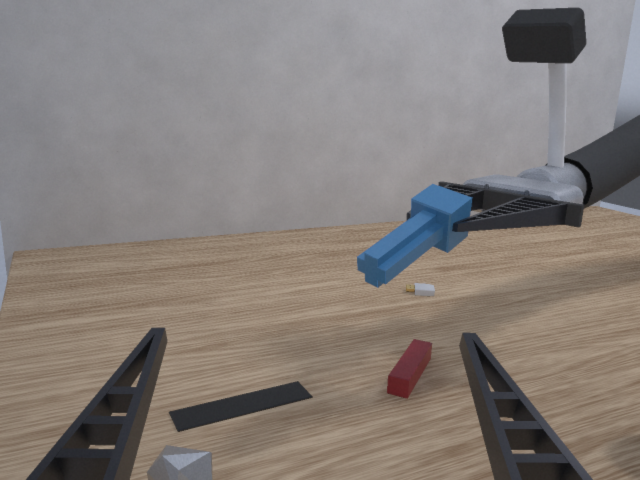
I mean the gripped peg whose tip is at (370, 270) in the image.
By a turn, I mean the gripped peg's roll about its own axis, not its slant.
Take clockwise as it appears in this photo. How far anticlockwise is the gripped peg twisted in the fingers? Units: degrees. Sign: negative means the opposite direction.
-10
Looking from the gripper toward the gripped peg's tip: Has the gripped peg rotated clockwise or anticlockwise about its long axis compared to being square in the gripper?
anticlockwise
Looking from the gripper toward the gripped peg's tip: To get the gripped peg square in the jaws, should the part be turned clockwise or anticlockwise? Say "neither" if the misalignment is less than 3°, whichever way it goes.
clockwise
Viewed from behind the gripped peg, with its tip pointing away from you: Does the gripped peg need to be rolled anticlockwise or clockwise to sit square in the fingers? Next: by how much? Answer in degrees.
clockwise, 10°
